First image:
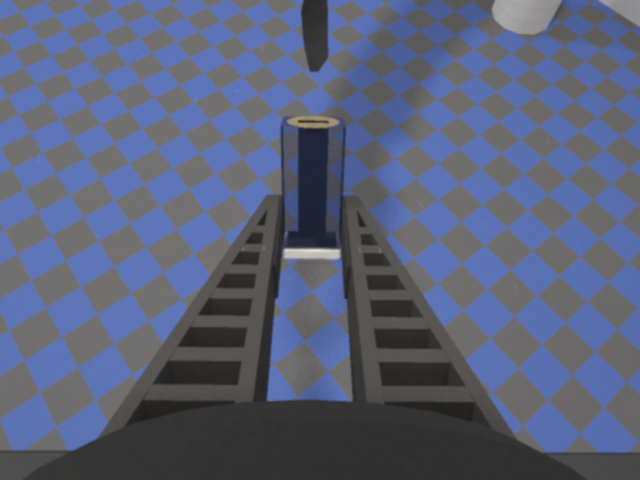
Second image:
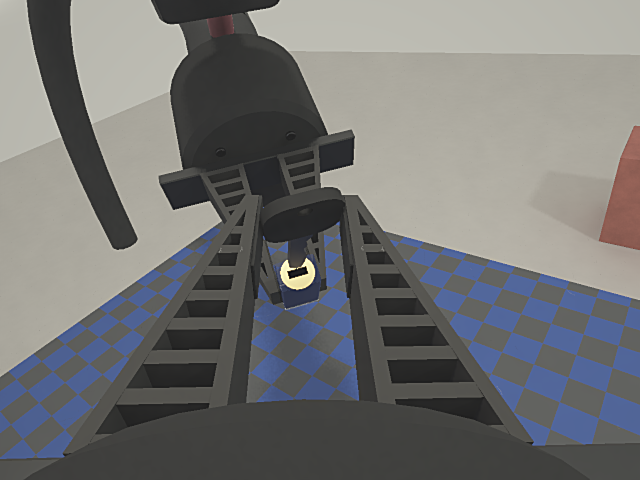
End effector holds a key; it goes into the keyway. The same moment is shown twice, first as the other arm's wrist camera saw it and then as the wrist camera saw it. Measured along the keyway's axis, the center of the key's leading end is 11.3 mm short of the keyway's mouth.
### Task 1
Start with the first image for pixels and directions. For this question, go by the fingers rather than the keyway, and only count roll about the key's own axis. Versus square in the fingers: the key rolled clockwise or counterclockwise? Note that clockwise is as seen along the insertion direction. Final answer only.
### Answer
counterclockwise
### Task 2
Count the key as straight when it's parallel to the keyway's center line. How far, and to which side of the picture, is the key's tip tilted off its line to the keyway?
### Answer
2° to the right
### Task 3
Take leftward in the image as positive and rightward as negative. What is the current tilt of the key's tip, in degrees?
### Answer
-2°
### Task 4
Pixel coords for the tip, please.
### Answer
(314, 71)
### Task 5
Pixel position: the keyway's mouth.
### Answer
(313, 121)
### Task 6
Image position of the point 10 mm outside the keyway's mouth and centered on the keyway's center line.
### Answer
(313, 77)
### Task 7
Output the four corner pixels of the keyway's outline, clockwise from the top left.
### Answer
(298, 120), (328, 120), (328, 123), (297, 123)
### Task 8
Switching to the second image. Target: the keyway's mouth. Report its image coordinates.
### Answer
(297, 272)
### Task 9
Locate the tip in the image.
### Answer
(297, 264)
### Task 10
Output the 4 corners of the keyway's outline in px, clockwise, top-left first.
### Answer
(286, 271), (306, 265), (308, 273), (289, 279)
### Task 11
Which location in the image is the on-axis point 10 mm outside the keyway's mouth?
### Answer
(297, 264)
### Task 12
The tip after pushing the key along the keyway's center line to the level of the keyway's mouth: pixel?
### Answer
(298, 273)
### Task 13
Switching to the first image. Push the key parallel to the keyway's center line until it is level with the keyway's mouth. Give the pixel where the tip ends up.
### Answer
(313, 121)
